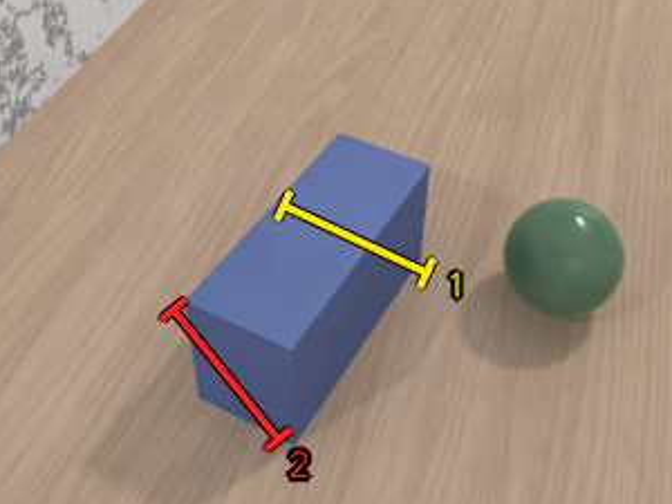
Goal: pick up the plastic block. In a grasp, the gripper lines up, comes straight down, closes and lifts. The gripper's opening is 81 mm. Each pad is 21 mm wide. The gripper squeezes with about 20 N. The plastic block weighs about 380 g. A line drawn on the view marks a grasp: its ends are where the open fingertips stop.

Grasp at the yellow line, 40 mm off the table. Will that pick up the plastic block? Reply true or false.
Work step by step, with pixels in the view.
Open fingertips: (283, 205) and (426, 272)
Way in: clear.
The fingers overlap it by 26 mm from their tips.
Width at the pads: 50 mm
Once gripped, the pads press on it head-on.
Weight: about 380 g
Center of mass: (318, 277), 25 mm horizontally from the middle of where it's gripped
The pads can hold that.
Answer: true
